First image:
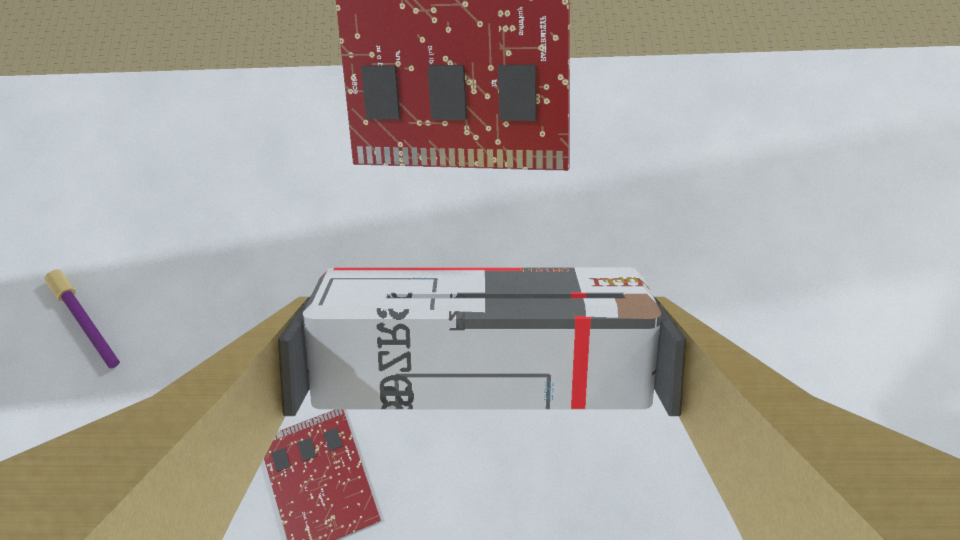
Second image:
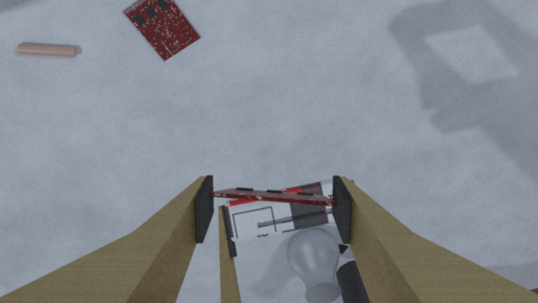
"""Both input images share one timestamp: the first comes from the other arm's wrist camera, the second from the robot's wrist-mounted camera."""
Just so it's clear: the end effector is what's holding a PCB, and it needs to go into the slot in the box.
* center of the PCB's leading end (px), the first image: (457, 166)
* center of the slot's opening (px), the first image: (505, 295)
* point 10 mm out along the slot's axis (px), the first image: (506, 247)
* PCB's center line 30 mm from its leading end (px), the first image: (449, 12)
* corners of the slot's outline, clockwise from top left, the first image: (387, 292), (623, 292), (625, 297), (385, 297)
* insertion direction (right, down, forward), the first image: [0.00, 0.93, 0.38]
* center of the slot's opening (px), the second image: (299, 217)
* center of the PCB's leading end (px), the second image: (277, 193)
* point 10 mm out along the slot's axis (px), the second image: (300, 218)
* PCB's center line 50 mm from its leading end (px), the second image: (273, 197)
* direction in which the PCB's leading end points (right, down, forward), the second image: [0.05, 0.06, 1.00]
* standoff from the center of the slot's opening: 21.6 mm
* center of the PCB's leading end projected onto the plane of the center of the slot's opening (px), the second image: (276, 192)
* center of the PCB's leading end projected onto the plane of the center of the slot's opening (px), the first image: (459, 265)

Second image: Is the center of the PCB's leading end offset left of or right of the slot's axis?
left

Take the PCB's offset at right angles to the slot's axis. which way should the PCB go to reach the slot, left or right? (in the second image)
right

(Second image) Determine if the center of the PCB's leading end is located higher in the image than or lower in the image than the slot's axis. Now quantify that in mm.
higher, 13.5 mm

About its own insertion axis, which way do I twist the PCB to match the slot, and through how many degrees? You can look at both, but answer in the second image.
Counterclockwise, through 15.5 degrees.

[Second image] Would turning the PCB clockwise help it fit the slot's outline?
No.

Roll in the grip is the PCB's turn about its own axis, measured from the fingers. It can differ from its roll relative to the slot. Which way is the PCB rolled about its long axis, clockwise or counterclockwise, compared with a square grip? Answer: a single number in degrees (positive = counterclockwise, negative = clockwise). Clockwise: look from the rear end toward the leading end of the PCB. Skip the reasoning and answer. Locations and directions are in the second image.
-4.2

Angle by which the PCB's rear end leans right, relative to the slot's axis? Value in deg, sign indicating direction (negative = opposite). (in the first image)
-2.5

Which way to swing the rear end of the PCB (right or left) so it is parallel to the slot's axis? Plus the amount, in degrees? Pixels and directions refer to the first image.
right, 2.5°
